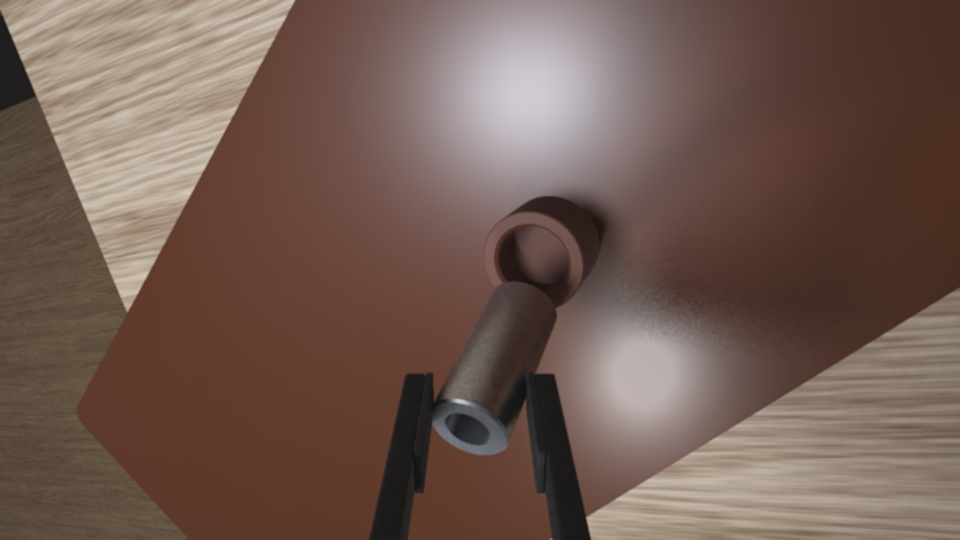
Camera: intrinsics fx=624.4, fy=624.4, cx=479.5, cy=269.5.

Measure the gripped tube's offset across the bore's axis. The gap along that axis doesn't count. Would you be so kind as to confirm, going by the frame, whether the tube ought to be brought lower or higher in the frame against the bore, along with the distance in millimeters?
Higher, 10.9 mm
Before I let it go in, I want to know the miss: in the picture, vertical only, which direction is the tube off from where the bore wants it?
Down
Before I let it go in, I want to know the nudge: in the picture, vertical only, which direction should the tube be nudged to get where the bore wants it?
Up
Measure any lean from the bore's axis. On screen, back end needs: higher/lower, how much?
Higher, 19°
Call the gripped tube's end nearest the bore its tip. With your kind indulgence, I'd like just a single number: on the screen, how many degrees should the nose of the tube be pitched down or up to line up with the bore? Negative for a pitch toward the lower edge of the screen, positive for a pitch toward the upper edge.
-19°
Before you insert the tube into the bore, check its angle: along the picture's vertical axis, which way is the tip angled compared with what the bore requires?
Up
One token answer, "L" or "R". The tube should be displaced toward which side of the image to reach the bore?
L
